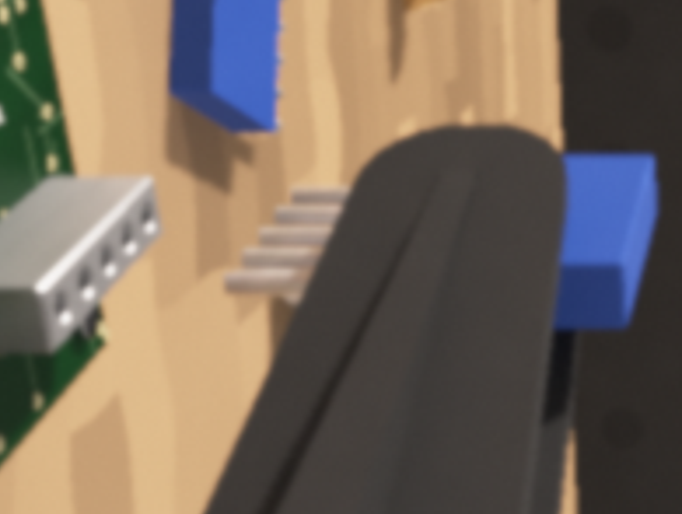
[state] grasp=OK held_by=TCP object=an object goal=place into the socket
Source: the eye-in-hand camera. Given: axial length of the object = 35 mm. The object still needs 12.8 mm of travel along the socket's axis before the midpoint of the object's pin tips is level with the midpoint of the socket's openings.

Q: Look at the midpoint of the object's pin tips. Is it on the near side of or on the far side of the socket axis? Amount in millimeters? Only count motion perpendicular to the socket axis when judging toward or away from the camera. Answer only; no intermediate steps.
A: 3.1 mm to the far side

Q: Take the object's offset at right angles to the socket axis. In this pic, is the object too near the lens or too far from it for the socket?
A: Too far

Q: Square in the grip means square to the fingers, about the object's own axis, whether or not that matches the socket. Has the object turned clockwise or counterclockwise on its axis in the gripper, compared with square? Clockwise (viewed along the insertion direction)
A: clockwise

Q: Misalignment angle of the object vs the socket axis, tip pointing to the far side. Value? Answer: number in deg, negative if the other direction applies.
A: 0.0

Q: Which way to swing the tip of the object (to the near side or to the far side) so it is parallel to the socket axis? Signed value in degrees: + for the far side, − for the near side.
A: 0.0
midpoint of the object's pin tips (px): (262, 237)
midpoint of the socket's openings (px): (107, 259)
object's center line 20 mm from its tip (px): (479, 236)
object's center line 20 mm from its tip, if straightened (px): (479, 236)
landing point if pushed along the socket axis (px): (121, 238)
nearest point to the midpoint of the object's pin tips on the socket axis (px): (250, 258)
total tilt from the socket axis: 0.0°
